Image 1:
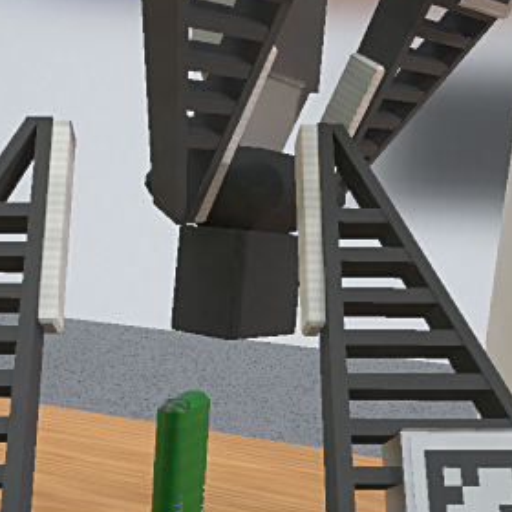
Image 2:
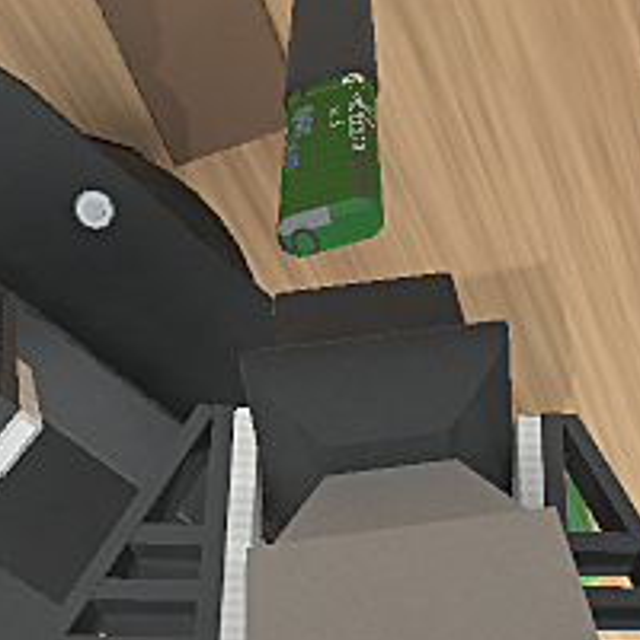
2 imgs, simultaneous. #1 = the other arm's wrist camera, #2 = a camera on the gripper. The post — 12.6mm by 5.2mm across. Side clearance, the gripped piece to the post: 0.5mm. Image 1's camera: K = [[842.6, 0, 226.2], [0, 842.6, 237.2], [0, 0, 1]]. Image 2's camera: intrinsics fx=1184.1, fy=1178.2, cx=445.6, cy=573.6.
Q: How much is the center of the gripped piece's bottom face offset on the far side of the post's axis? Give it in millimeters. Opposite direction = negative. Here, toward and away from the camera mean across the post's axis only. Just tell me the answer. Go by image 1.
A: -1

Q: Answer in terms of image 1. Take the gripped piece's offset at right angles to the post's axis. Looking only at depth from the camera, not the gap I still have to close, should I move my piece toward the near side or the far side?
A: Toward the far side.

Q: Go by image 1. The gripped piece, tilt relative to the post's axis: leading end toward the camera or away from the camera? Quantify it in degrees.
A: toward, 3 degrees

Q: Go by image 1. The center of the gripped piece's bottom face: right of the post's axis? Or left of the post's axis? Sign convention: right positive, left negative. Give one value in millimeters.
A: 7

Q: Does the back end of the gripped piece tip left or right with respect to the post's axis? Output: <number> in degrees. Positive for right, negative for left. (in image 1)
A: 2

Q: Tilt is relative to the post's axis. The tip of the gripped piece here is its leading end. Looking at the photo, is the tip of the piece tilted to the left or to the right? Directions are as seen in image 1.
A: To the left.

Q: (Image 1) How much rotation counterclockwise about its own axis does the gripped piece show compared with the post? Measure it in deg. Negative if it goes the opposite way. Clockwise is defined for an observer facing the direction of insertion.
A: -11

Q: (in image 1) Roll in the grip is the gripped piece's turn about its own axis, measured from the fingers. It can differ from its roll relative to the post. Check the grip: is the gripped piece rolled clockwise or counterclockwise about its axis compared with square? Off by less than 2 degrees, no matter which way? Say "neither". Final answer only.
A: counterclockwise
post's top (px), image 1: x=184, y=396
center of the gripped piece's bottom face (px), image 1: x=234, y=332
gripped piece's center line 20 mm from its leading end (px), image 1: x=245, y=208
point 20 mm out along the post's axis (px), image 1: x=192, y=275
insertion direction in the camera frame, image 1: [-0.06, 1.00, 0.06]
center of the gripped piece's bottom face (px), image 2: x=368, y=329
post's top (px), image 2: x=330, y=231
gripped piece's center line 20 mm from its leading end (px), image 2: x=384, y=428
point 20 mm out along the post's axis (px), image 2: x=329, y=316
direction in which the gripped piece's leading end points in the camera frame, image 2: [-0.13, -0.64, 0.76]
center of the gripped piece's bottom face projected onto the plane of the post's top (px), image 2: x=366, y=282
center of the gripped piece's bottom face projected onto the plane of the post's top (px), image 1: x=230, y=401
